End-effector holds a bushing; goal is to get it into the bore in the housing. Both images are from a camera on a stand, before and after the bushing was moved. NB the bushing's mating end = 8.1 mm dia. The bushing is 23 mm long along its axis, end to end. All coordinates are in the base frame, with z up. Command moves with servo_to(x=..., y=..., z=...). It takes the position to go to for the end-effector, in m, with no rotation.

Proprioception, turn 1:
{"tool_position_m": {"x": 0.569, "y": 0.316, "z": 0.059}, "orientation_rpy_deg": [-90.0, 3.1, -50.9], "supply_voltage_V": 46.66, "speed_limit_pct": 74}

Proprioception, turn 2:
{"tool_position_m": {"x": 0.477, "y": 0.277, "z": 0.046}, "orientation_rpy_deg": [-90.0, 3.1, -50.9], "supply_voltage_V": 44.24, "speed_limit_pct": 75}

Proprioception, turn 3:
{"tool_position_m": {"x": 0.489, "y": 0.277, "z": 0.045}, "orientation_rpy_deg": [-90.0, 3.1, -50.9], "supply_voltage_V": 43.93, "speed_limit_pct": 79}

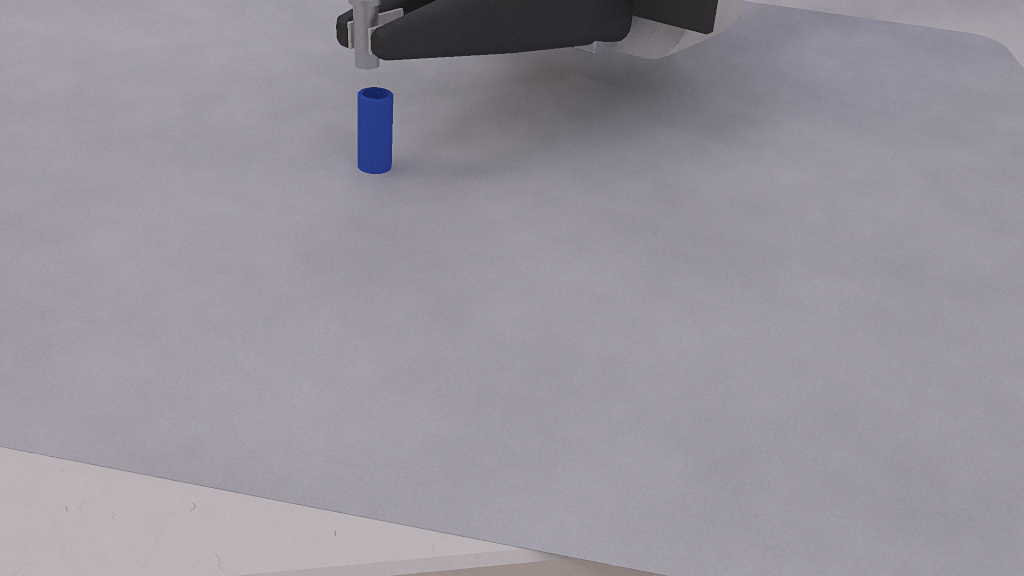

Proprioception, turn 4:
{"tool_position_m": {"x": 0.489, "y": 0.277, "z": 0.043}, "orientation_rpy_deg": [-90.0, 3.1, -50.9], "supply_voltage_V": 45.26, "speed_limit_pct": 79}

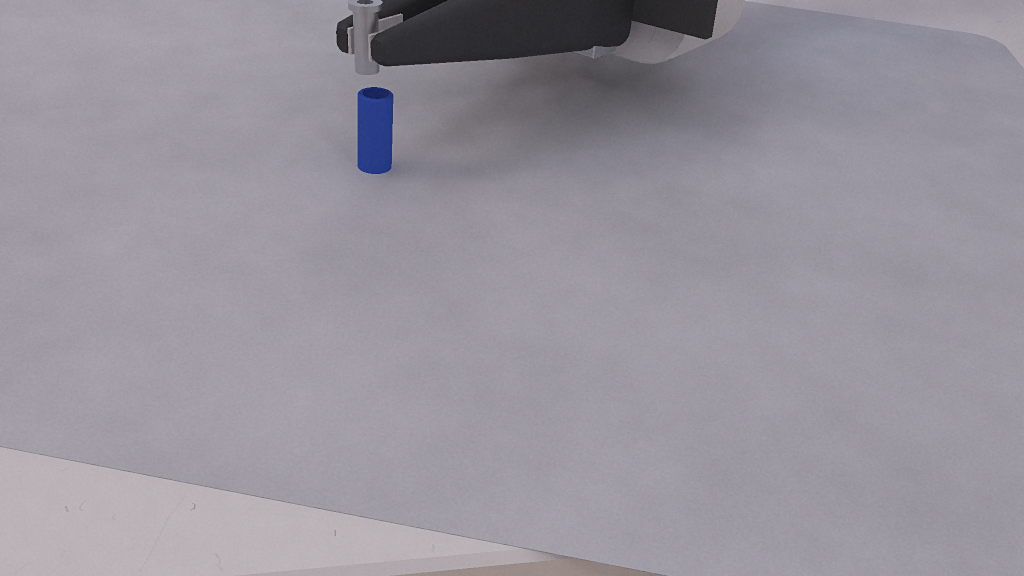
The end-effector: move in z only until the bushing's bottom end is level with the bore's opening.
servo_to(x=0.489, y=0.277, z=0.036)

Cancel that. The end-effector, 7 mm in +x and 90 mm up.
servo_to(x=0.496, y=0.277, z=0.133)
